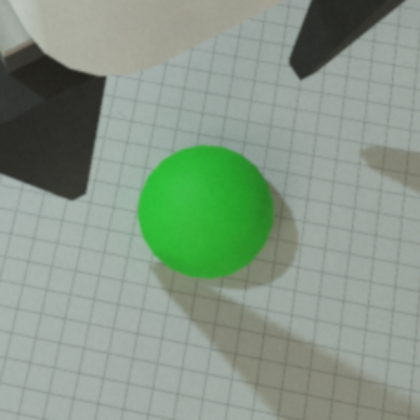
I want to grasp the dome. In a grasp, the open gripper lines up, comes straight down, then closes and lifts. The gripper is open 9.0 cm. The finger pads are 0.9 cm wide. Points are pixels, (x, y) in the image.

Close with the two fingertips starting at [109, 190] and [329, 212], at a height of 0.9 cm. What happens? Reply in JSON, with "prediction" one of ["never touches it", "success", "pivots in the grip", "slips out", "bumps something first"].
{"prediction": "success"}
